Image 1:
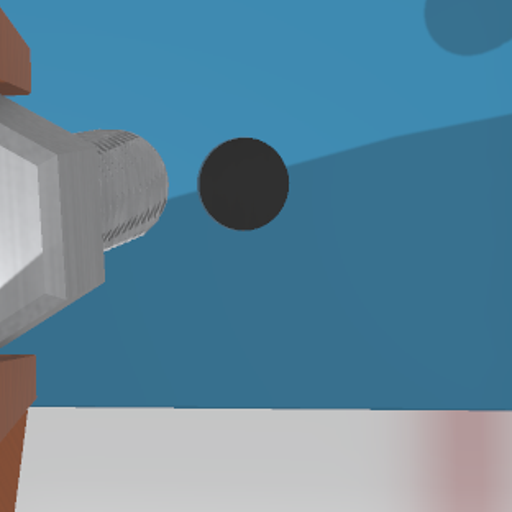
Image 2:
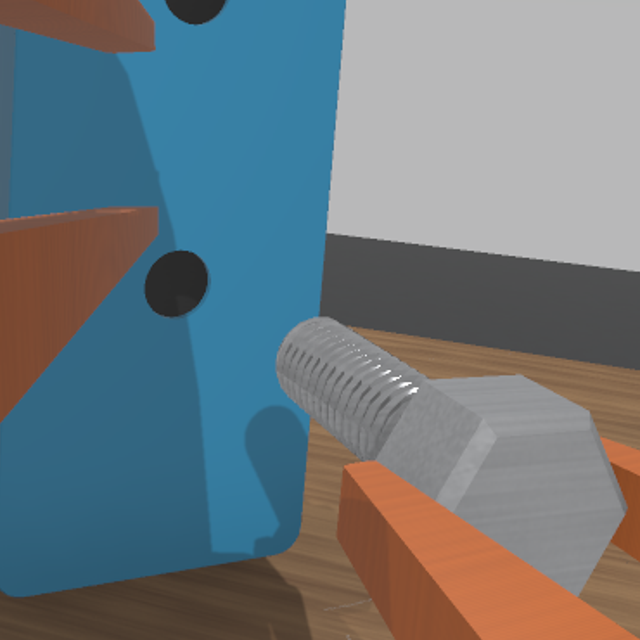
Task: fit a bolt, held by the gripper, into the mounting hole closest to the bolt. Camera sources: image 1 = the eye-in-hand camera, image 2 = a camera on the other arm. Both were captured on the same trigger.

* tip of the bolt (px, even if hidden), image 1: x=116, y=184
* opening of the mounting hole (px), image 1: x=242, y=184
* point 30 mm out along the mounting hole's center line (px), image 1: x=206, y=182
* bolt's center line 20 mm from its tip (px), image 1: x=69, y=197
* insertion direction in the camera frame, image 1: [0.28, -0.06, 0.96]
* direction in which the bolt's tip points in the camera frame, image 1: [0.30, -0.15, 0.94]
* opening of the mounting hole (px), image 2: x=178, y=284
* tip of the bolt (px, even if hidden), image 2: x=315, y=359
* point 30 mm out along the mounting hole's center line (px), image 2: x=228, y=322
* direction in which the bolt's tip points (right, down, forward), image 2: [-0.31, -0.13, 0.94]
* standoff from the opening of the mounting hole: 67.2 mm
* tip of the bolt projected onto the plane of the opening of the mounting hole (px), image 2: x=177, y=266
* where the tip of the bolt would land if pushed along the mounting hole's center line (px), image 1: x=217, y=187
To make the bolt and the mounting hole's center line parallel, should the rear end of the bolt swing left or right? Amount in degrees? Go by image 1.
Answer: 1° right
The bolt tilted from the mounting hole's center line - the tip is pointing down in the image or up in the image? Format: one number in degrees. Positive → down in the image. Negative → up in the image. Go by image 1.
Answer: -5
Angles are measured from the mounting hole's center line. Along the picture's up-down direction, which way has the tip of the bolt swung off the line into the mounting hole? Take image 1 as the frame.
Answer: Upward
